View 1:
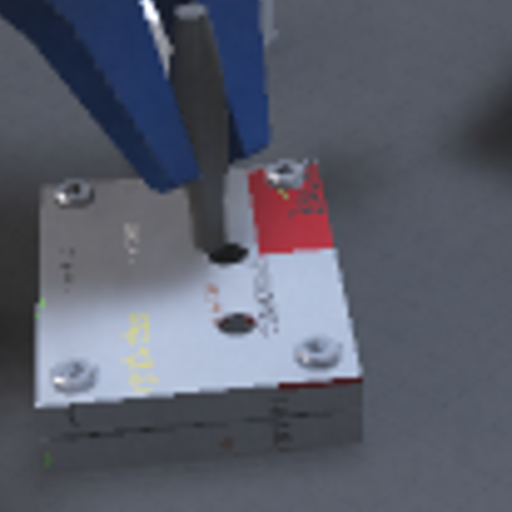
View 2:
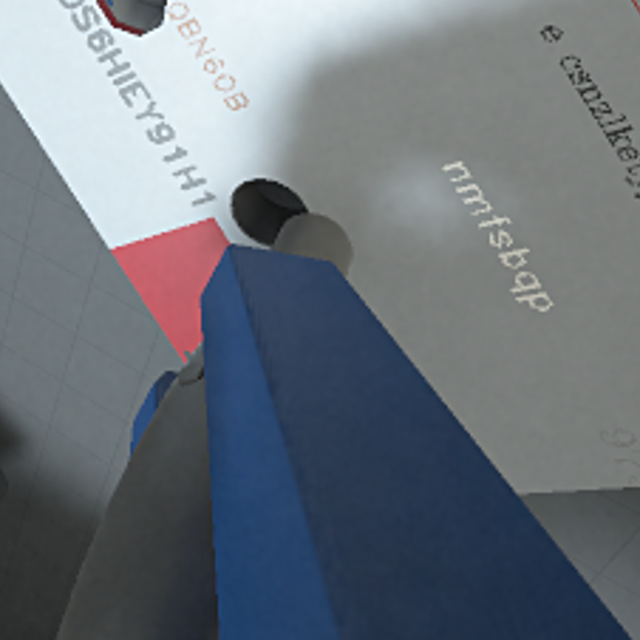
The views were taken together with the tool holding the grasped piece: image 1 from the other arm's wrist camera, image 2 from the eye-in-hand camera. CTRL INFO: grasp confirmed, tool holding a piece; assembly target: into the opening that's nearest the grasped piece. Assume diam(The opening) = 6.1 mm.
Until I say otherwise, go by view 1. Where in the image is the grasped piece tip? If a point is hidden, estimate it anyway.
(210, 244)
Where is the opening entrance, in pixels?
(228, 254)
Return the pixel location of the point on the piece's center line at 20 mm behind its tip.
(200, 130)
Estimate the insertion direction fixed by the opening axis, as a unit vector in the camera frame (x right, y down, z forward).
[0.06, 0.78, 0.62]
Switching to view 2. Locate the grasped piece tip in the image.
(318, 241)
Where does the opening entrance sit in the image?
(269, 214)
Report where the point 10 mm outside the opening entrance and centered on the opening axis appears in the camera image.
(230, 297)
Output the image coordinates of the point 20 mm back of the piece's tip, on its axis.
(231, 433)
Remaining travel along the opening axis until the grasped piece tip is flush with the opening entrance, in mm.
0.3 mm
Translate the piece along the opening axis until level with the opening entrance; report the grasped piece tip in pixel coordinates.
(319, 238)
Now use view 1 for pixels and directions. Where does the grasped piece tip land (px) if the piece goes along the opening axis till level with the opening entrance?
(210, 245)
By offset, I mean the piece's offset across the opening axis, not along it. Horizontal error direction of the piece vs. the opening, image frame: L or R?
L
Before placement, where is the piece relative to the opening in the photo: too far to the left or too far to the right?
It's too far to the left.
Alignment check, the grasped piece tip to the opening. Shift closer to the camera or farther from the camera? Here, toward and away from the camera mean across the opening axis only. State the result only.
closer
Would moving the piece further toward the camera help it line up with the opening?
Yes
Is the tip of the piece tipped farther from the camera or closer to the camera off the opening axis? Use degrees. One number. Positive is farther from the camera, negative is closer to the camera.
3
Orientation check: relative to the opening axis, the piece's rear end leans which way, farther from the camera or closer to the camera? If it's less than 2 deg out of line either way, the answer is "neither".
closer
